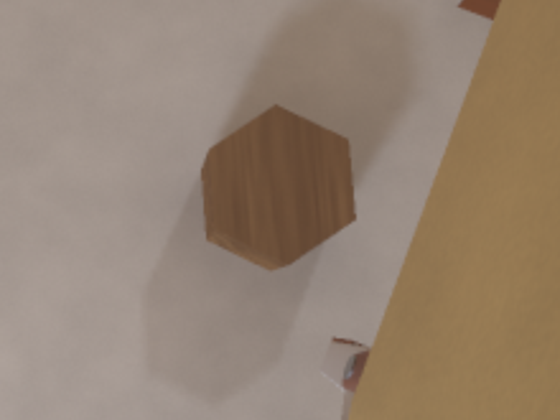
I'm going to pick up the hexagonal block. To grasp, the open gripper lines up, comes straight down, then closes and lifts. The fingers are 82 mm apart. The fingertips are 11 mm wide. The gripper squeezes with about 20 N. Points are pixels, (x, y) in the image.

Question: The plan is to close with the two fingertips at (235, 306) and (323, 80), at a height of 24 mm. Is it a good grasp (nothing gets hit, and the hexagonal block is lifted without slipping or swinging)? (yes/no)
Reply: yes
